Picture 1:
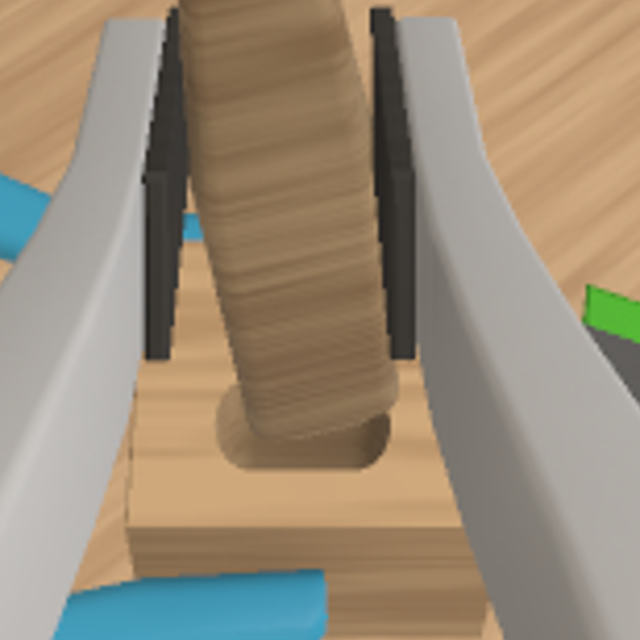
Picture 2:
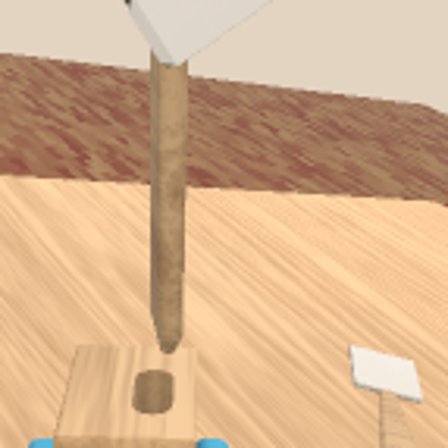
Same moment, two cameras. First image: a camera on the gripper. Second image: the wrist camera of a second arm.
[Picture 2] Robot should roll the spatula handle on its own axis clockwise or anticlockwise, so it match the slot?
clockwise
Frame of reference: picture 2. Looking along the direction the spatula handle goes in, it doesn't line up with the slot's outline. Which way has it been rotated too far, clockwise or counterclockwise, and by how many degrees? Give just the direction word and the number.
counterclockwise 10
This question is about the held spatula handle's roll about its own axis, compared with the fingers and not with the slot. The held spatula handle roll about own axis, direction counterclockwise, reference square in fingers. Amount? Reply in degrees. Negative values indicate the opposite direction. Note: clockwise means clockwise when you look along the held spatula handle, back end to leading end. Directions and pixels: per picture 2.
+10
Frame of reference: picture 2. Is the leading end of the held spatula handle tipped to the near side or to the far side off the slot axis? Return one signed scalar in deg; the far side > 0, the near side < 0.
+4
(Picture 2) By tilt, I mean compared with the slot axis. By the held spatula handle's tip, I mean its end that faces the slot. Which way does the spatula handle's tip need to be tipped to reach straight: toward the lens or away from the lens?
Toward the lens, by 4°.
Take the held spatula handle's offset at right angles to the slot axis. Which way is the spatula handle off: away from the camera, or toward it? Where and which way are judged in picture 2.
away
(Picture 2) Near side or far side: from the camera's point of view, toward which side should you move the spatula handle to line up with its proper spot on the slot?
Near side
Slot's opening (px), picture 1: [302, 423]
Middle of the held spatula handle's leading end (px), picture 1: [325, 414]
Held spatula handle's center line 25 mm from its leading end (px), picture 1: [307, 303]
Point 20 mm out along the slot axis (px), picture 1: [302, 340]
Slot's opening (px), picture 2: [153, 391]
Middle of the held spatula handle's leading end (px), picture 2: [165, 341]
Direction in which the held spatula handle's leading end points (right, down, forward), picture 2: [0.01, 0.83, 0.56]
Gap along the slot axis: 0.009 m
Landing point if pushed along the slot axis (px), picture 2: [165, 386]
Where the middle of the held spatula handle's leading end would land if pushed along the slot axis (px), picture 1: [324, 450]
